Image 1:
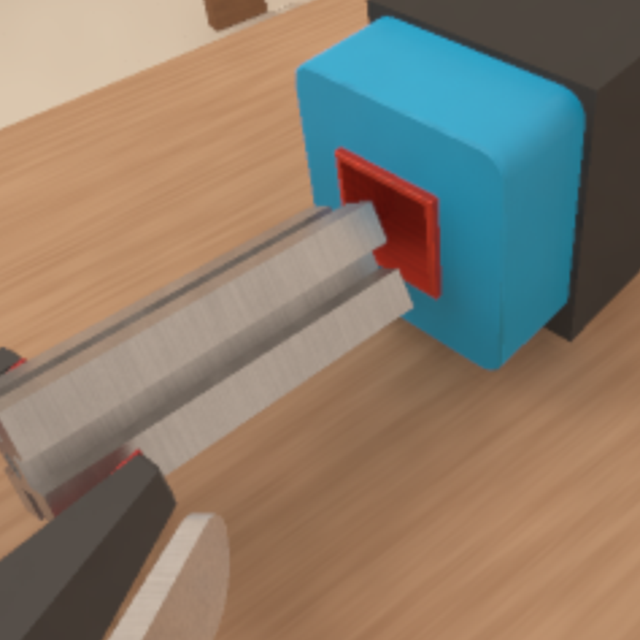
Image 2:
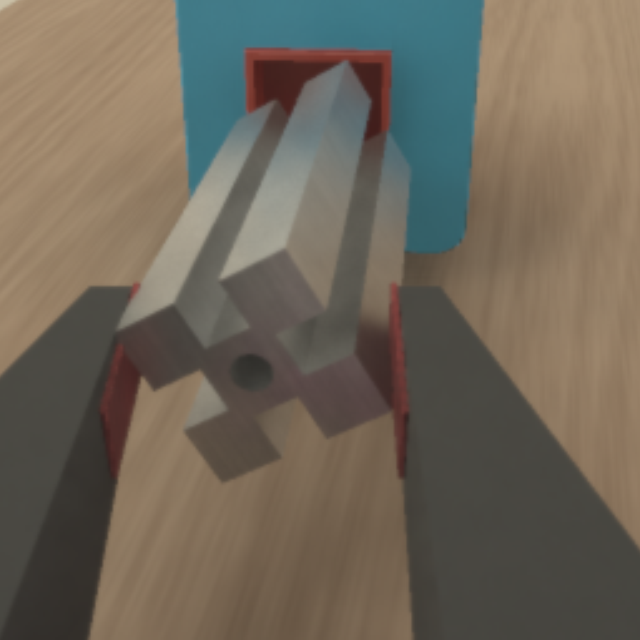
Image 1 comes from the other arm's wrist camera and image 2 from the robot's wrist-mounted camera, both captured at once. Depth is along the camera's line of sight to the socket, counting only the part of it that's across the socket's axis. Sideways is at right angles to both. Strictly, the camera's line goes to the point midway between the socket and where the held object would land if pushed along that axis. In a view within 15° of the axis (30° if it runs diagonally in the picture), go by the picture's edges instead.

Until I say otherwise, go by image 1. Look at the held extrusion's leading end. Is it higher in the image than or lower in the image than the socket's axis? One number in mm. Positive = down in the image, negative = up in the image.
2.0
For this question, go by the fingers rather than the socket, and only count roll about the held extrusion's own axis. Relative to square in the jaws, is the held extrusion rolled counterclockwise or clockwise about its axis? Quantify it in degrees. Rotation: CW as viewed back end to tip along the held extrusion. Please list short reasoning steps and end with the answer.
Across its tip, its midline runs from [338, 204] to [379, 304]
Square in the fingers, that would run from [357, 210] to [360, 297]
So it's rolled about 31° counterclockwise
Final answer: counterclockwise, 31 deg
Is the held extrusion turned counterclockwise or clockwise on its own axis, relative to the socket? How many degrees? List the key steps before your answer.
Across its tip, its midline runs from [338, 204] to [379, 304]
Matched to the socket, that would run from [357, 210] to [360, 297]
So it's rolled about 31° counterclockwise
Final answer: counterclockwise, 31 deg
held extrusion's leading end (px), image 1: [359, 255]
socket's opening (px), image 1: [385, 226]
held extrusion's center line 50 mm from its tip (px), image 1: [204, 349]
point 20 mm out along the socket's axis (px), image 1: [334, 265]
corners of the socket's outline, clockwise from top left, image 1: [340, 160], [425, 206], [429, 291], [350, 244]
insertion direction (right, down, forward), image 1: [0.66, -0.53, 0.53]
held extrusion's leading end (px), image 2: [324, 144]
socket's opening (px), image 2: [318, 121]
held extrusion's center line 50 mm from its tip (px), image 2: [295, 234]
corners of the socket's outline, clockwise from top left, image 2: [253, 60], [382, 62], [379, 179], [257, 176]
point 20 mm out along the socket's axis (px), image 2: [312, 156]
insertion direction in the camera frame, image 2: [0.05, -0.48, 0.88]
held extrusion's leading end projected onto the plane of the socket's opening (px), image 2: [326, 122]
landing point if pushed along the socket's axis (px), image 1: [391, 231]
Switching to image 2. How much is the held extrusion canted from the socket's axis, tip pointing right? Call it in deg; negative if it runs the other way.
4
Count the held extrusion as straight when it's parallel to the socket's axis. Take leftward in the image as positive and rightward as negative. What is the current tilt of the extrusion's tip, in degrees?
-4°
